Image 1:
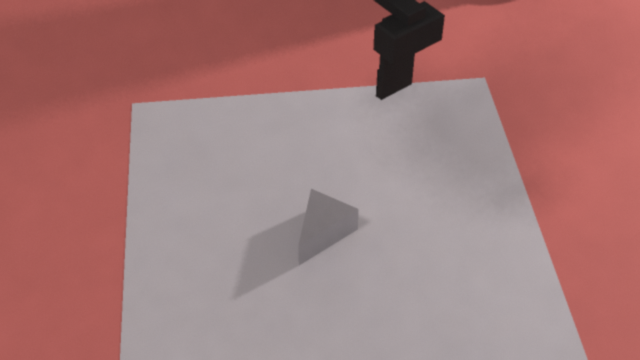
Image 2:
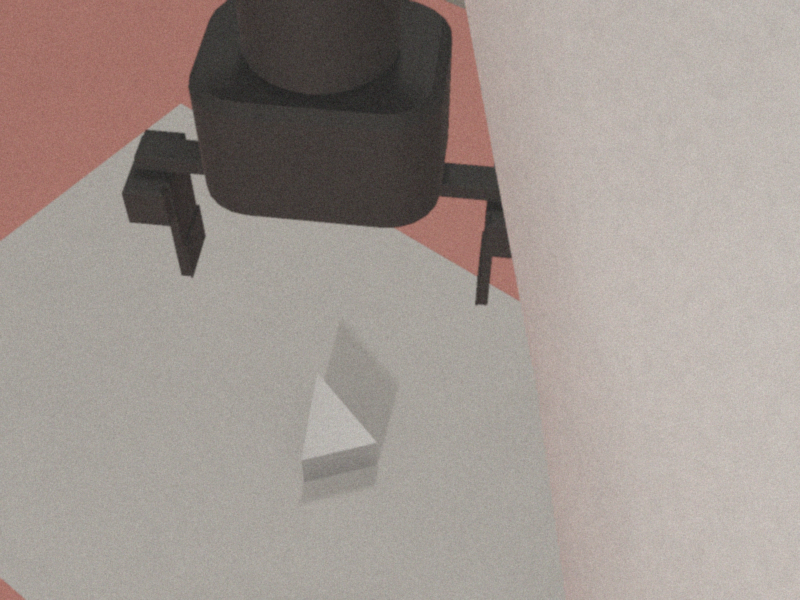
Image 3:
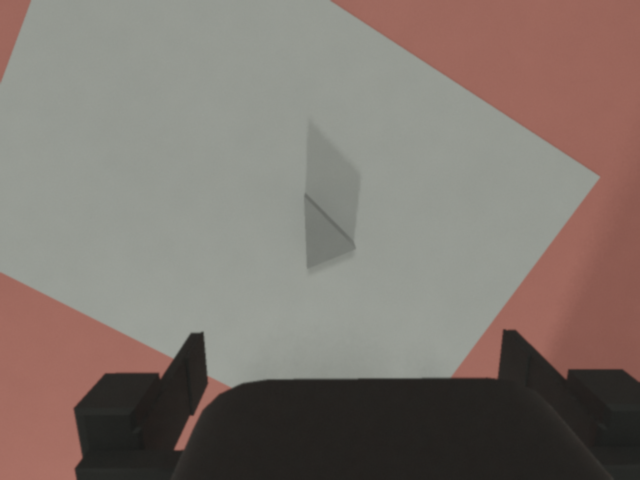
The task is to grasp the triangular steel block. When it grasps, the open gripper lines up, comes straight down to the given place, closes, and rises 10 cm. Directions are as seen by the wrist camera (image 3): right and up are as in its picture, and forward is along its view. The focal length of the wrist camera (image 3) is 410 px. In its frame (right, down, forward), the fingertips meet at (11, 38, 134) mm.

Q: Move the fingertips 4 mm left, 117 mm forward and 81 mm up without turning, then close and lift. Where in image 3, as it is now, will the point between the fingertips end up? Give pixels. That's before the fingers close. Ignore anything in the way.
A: (330, 169)

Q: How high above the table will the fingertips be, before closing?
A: 2 mm

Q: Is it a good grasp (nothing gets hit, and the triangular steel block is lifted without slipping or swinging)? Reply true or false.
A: false

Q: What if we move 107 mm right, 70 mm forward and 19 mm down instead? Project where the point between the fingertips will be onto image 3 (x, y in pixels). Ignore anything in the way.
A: (556, 354)

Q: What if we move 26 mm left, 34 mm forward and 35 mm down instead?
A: (283, 418)

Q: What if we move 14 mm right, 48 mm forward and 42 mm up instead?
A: (376, 230)

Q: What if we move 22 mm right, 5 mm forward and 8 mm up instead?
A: (415, 328)

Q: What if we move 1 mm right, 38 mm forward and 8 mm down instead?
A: (349, 350)

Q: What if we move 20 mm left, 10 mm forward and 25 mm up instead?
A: (292, 278)
